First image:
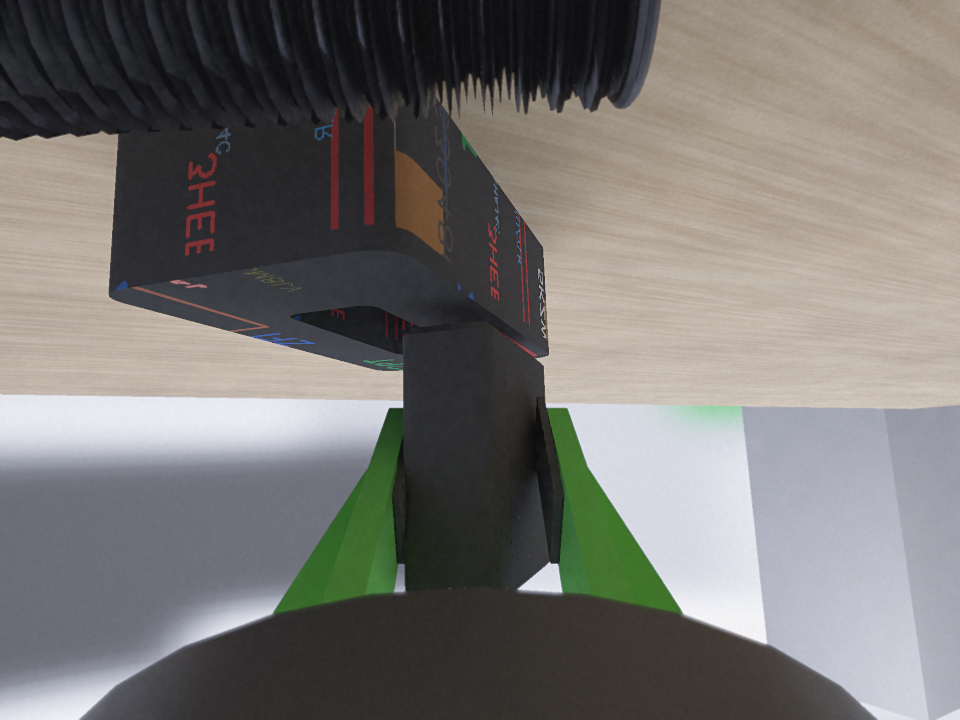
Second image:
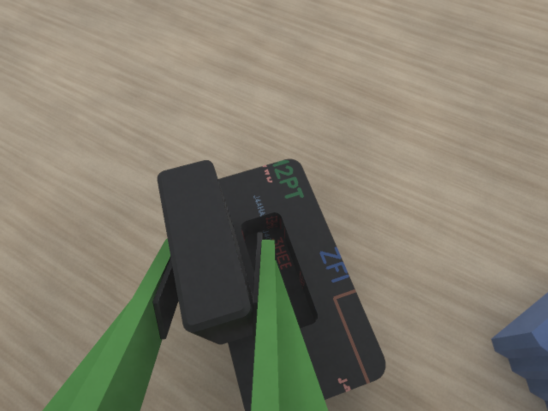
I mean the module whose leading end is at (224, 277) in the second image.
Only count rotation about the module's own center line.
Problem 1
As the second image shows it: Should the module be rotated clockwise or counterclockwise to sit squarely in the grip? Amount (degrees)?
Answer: 17 degrees clockwise
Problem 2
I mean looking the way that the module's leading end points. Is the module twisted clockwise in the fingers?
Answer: no
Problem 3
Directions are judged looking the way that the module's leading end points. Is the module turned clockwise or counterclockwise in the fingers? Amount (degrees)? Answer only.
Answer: 17 degrees counterclockwise
